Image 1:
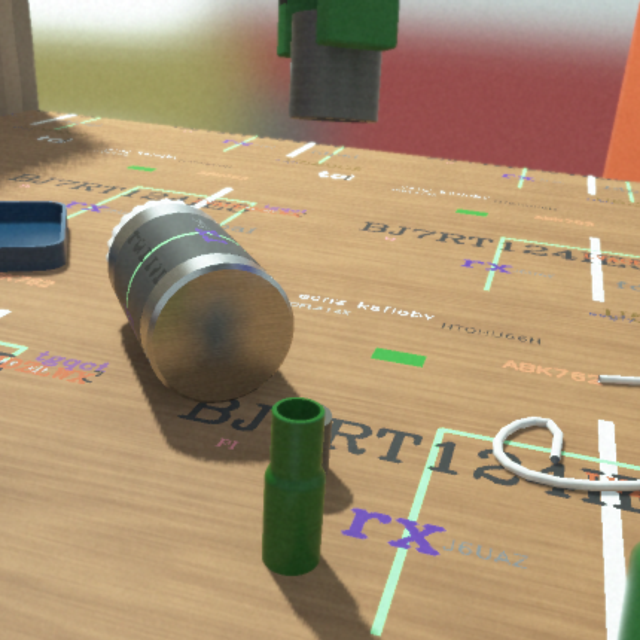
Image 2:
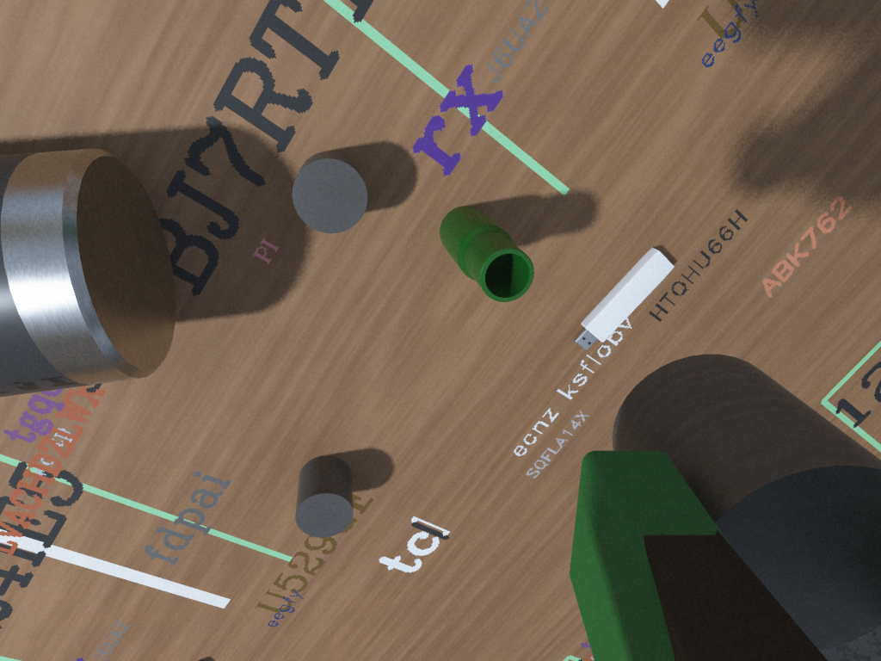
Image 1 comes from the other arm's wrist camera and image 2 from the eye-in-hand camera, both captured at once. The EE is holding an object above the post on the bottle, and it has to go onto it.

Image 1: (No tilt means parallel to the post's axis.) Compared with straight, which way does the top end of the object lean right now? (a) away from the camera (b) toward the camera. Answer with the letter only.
a
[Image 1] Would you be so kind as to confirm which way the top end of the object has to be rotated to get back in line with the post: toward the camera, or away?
Toward
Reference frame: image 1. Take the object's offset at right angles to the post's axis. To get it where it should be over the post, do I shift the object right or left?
left
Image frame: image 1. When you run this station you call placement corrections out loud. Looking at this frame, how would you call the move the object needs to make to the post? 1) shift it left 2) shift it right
1
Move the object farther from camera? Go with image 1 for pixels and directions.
No
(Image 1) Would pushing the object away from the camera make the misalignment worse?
Yes
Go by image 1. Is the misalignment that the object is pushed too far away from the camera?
Yes
